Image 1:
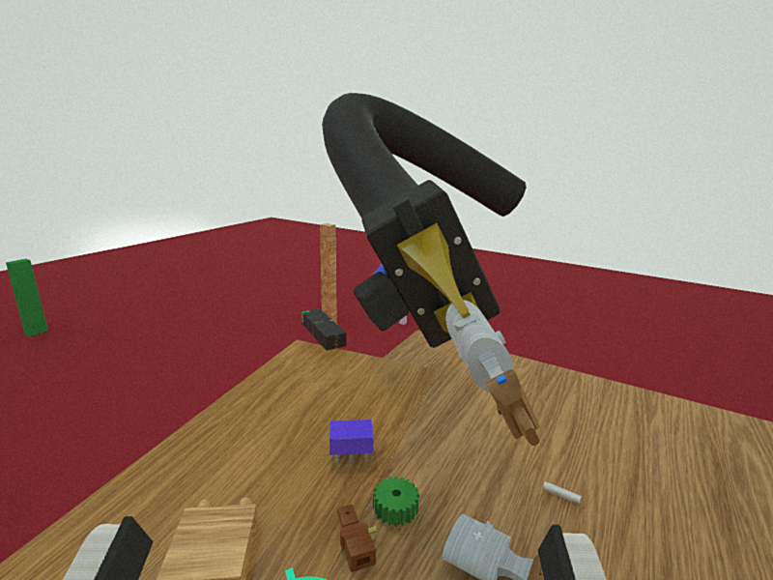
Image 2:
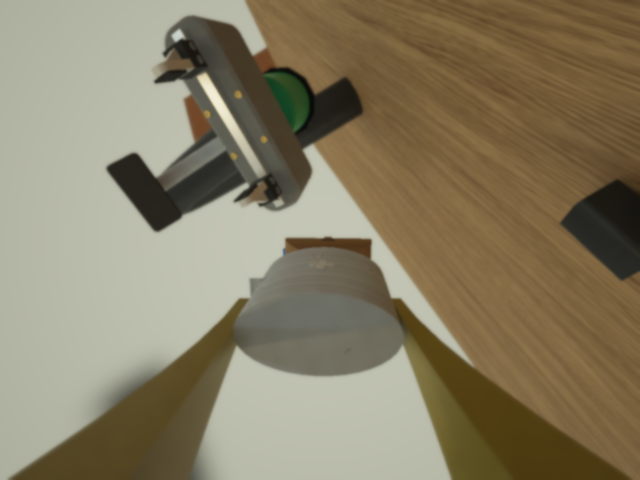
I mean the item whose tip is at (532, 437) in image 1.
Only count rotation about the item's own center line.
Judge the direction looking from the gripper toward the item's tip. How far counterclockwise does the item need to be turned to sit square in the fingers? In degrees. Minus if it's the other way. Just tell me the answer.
0

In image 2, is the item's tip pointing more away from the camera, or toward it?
Away
